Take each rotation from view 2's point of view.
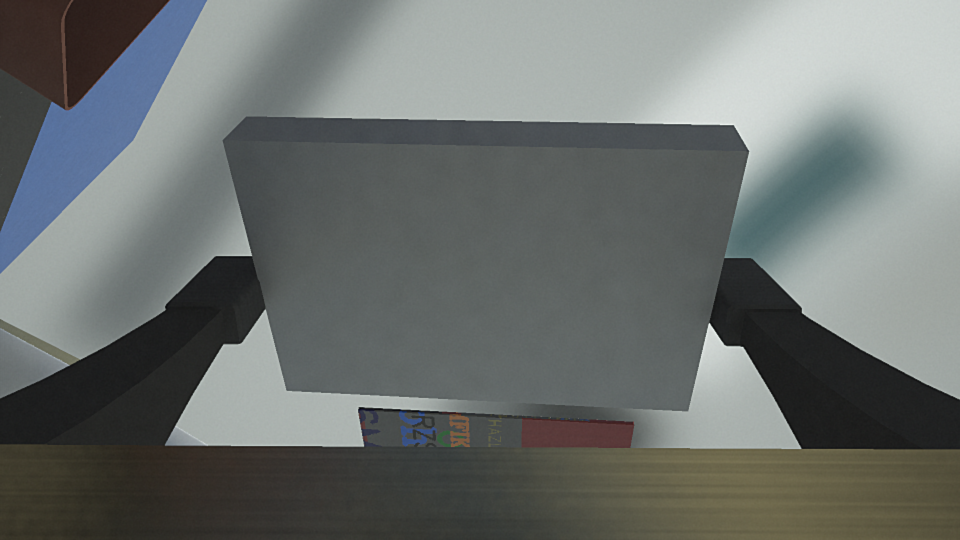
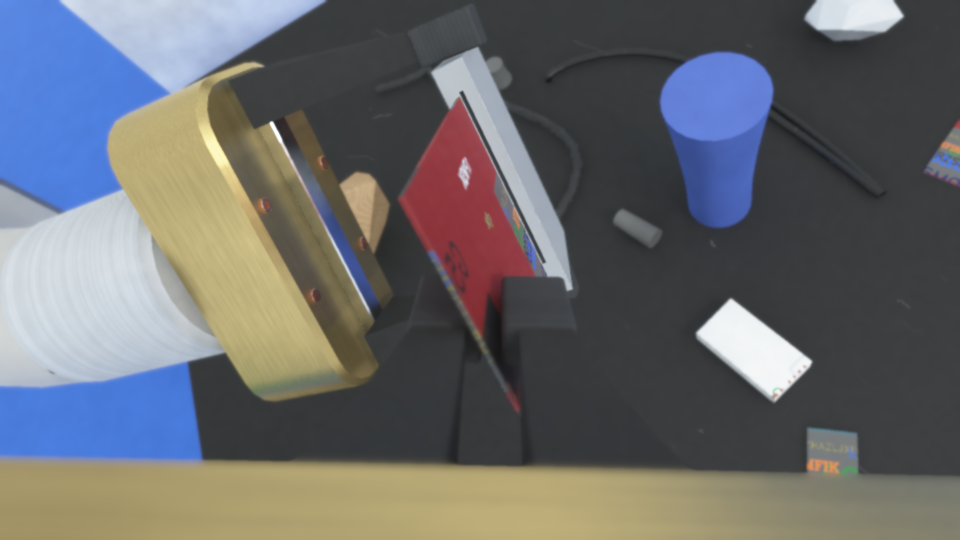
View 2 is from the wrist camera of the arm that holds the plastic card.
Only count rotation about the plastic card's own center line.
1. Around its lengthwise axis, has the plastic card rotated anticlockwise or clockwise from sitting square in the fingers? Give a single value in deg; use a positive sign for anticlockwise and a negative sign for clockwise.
+27

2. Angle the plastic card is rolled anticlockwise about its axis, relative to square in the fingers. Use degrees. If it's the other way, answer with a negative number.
+27
